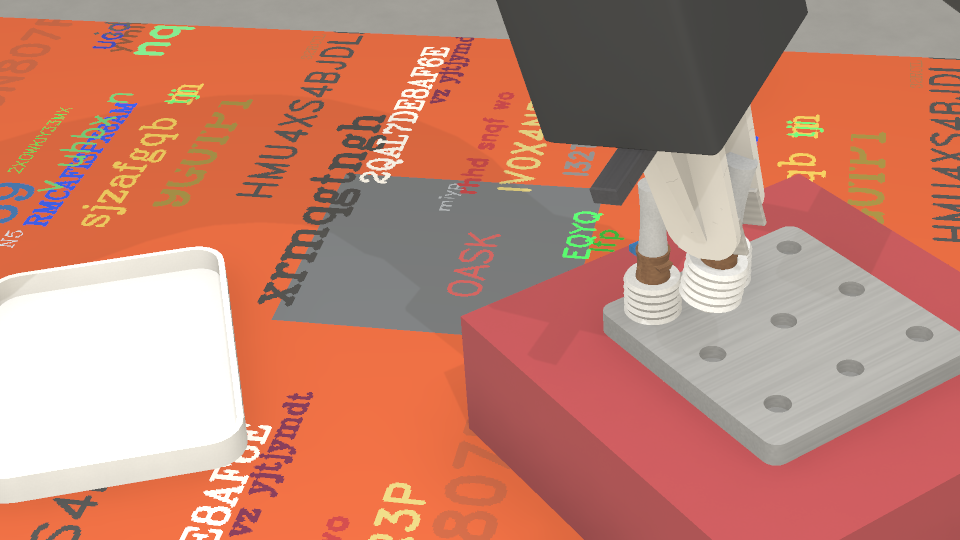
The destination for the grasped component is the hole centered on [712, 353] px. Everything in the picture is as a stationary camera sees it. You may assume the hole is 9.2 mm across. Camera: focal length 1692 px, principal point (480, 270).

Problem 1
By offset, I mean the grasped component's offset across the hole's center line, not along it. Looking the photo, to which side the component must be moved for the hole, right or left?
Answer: Right

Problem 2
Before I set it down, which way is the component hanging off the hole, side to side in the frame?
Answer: Left

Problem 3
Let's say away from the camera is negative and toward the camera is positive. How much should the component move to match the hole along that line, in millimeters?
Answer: -11.7 mm

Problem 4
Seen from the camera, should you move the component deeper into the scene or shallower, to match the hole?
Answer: Deeper

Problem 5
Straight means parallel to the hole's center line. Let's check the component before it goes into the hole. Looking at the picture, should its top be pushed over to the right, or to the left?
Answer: Left

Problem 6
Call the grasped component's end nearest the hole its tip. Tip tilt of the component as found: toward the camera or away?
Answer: As found, the tip is tilted 2° away from the camera.

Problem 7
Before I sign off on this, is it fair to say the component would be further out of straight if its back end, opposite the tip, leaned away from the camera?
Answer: No
